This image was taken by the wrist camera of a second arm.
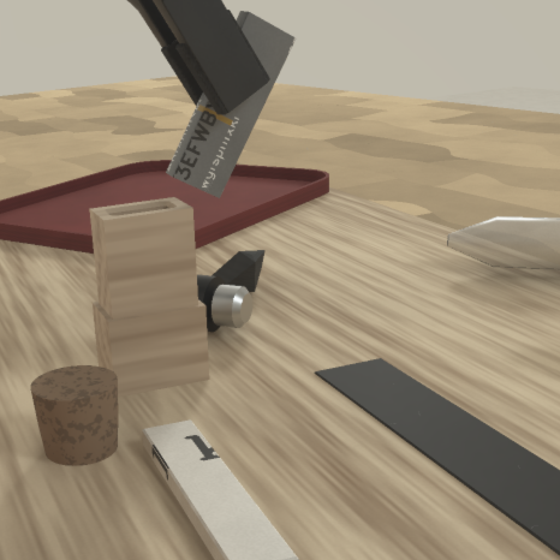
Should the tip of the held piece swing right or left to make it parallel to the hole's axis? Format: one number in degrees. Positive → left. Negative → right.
-29
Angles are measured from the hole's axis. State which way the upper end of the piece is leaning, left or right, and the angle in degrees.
Right, 29 degrees
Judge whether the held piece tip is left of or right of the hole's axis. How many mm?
Right, 18.4 mm
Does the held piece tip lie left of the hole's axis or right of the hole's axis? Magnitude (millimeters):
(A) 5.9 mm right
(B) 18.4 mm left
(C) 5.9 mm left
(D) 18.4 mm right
D
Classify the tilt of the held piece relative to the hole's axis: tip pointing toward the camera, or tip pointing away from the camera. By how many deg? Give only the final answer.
Toward, 7 deg
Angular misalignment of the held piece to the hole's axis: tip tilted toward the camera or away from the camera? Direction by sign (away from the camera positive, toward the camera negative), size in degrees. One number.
-7
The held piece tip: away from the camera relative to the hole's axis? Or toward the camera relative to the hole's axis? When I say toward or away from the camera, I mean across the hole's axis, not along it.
Away
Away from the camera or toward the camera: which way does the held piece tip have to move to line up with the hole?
Toward
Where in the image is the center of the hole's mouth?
[140, 208]
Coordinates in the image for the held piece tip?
[192, 185]
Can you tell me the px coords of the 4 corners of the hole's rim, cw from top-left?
[107, 209], [165, 201], [173, 206], [114, 215]
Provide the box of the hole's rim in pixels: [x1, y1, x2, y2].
[107, 201, 173, 215]
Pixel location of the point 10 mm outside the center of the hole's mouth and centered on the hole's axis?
[138, 178]
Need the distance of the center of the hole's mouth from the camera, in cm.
31.2 cm
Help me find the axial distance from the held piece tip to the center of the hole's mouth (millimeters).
5.0 mm
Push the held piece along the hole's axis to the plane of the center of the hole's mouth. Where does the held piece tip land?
[193, 200]
